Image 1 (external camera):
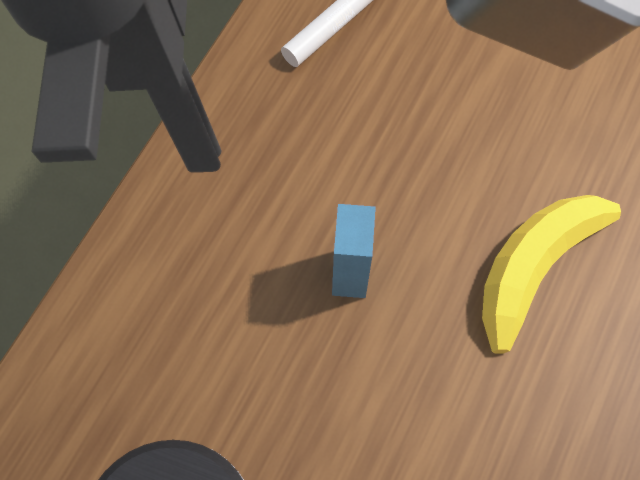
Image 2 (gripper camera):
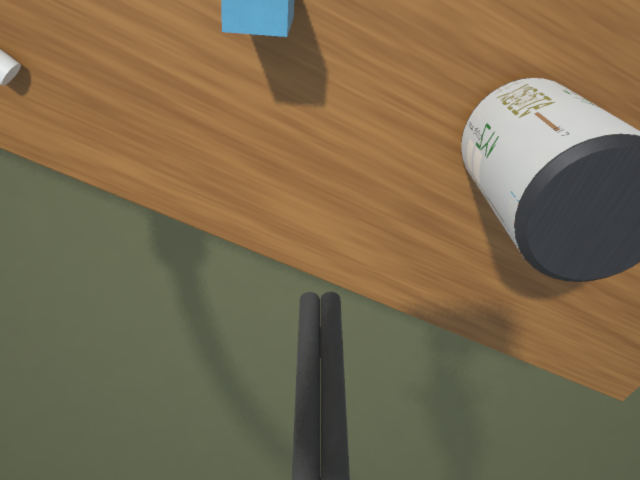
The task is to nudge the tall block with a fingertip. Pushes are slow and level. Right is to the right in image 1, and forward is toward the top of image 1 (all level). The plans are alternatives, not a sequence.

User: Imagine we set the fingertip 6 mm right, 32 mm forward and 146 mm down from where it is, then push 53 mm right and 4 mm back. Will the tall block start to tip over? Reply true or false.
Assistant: true

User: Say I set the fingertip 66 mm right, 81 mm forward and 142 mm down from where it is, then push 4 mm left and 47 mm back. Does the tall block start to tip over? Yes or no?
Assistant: Yes
